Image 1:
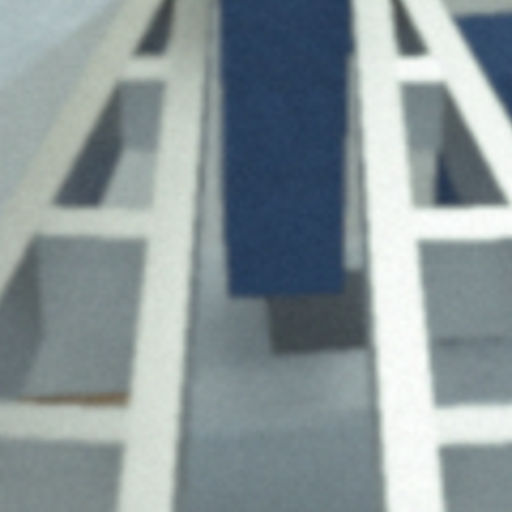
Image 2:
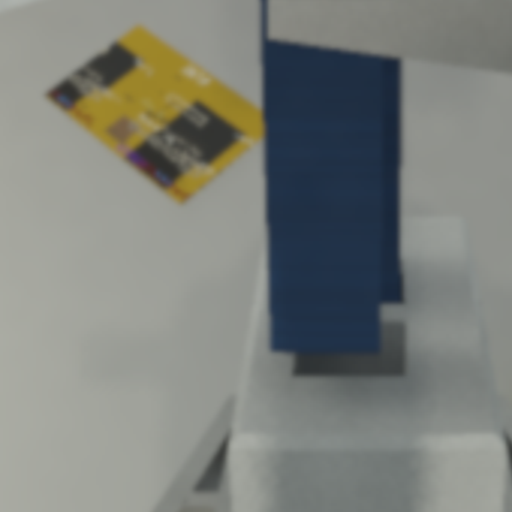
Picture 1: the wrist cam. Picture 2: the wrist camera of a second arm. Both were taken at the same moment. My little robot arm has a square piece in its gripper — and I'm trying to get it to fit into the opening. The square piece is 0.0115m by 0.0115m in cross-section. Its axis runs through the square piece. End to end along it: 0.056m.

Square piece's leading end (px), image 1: (281, 262)
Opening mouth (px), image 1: (328, 310)
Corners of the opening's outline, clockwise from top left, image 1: (261, 274), (381, 266), (398, 347), (271, 355)
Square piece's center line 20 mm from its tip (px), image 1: (281, 110)
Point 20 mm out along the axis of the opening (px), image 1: (331, 163)
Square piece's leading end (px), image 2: (327, 329)
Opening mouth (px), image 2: (351, 348)
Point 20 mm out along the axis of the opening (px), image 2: (350, 185)
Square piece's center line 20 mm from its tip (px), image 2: (325, 157)
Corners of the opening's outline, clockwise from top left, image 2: (297, 321), (405, 321), (408, 376), (292, 376)
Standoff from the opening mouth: 5.0 mm
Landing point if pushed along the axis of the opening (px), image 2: (328, 368)
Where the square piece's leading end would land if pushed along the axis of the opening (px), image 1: (281, 297)
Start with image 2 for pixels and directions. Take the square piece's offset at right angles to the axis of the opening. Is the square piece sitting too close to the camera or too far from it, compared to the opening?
Too close
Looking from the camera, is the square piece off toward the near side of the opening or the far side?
Near side
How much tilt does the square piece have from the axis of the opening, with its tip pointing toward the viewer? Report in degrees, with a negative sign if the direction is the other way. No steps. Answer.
0
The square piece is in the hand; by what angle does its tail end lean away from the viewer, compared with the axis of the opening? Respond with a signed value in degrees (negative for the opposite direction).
0
